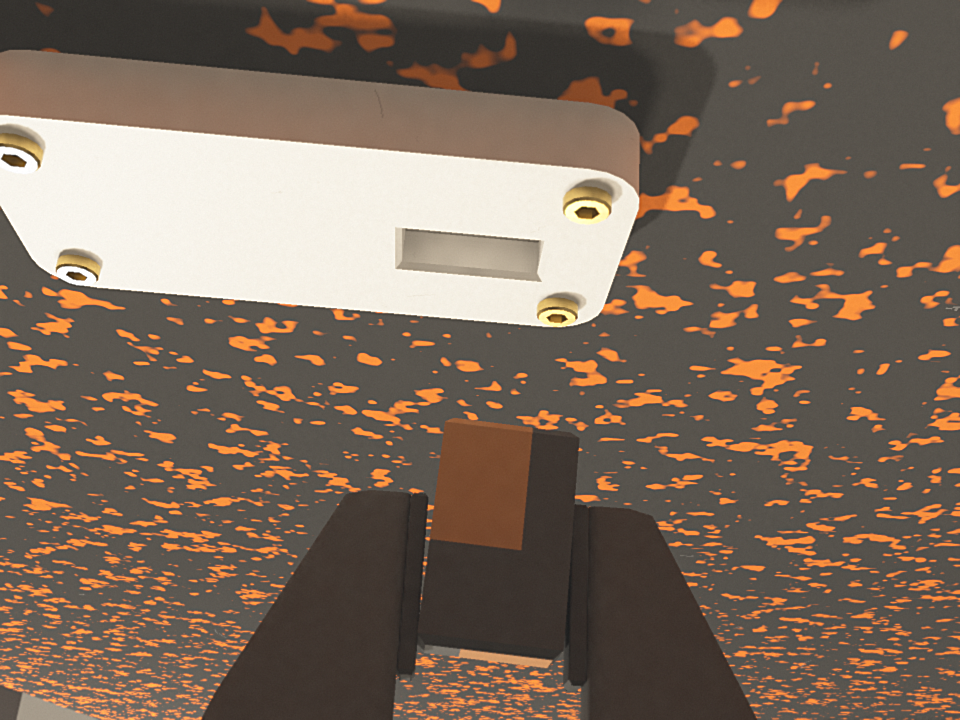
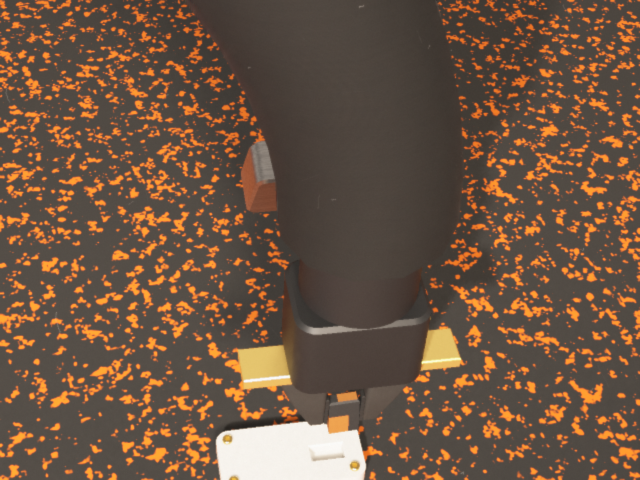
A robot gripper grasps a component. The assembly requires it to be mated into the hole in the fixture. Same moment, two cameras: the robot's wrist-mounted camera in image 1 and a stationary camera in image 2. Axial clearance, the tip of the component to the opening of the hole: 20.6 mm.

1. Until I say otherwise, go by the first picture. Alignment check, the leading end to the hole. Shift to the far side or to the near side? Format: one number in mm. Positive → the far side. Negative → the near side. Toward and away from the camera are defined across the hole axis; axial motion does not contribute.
-2
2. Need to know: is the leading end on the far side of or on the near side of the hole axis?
far side
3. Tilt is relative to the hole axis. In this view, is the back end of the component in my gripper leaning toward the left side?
Yes
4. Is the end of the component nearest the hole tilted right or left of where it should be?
right
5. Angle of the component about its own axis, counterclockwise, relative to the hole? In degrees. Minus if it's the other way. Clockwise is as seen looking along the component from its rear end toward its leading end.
0
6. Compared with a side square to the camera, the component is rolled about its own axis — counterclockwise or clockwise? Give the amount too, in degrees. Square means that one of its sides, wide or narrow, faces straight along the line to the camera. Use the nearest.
clockwise, 3°
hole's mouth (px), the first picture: [471, 255]
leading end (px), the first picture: [510, 432]
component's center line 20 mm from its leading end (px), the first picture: [491, 617]
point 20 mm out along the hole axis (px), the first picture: [458, 417]
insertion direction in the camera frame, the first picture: [0.06, -0.90, 0.42]
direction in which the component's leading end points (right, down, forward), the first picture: [0.11, -0.90, 0.42]
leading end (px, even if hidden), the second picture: [342, 427]
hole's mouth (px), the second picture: [327, 451]
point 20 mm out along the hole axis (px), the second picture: [329, 427]
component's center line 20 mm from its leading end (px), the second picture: [343, 402]
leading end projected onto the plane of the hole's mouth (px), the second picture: [339, 452]
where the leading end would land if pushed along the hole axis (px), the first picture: [519, 266]
